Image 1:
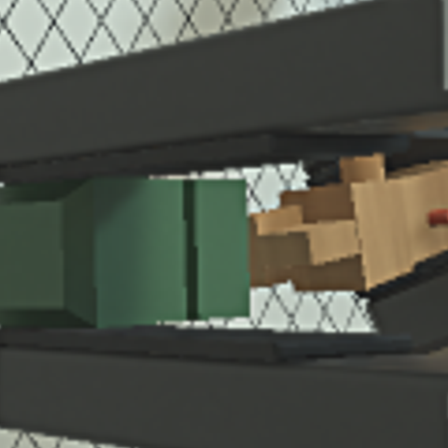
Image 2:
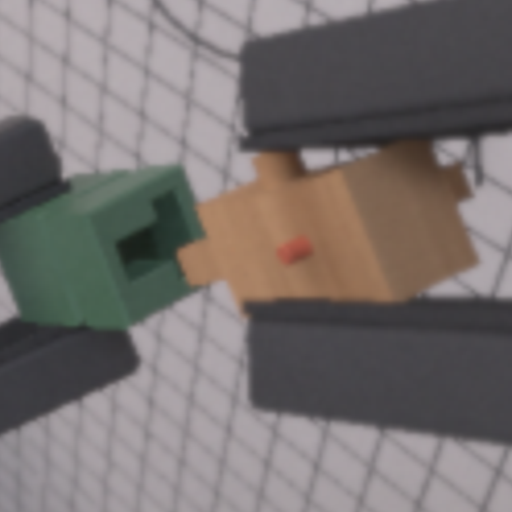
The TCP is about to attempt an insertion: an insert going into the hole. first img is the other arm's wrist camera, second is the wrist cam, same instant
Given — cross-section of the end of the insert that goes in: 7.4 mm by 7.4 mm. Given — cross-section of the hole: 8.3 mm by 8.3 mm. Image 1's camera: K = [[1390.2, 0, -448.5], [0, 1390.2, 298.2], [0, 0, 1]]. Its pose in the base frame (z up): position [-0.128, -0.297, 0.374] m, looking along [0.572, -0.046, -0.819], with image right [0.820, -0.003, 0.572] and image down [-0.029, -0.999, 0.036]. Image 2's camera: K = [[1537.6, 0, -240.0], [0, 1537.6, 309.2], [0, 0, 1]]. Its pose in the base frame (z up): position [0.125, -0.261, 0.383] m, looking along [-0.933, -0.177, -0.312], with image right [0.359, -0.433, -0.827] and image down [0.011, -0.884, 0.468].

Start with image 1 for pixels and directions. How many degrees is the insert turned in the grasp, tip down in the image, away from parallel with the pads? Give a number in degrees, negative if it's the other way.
+5

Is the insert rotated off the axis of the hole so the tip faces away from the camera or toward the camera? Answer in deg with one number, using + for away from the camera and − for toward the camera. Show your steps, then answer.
Tip at (276, 250)
20 mm back along its center line: (396, 222)
If it were straight, that would be at (383, 246)
The difference has a component of 14.3 px toward the camera
At about 9.89 px/mm, that's 14.3 / 9.89 = 1.4 mm
Its rear end leans asin(1.4 / 20) = 4° that way, so its tip points away from the camera
Answer: +4

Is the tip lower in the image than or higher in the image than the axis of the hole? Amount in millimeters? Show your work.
Tip at (276, 250), hole at (188, 250)
Gap along the axis ≈ 11.7 mm
Pushed straight in, it lands at (204, 252)
Its miss has a component of 1.8 px down in the image
Scale that way ≈ 10.6 px/mm
Offset = 1.8 / 10.6 = 0.2 mm
Answer: lower, 0.2 mm

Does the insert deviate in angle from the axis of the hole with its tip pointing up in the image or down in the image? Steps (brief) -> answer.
Tip at (276, 250)
20 mm back along its center line: (396, 222)
If it were straight, that would be at (383, 246)
The difference has a component of 24.2 px up in the image
At about 9.49 px/mm, that's 24.2 / 9.49 = 2.6 mm
Its rear end leans asin(2.6 / 20) = 7° that way, so its tip points down in the image
Answer: down

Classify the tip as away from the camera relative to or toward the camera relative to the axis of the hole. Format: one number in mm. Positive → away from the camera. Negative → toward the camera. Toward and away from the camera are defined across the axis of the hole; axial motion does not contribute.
-1.7
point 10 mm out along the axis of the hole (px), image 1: (249, 249)
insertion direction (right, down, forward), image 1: [-0.85, 0.04, -0.53]
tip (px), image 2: (215, 253)
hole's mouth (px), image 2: (157, 245)
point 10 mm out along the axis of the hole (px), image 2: (218, 244)
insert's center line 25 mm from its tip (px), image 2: (377, 222)
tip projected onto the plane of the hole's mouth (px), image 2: (144, 254)
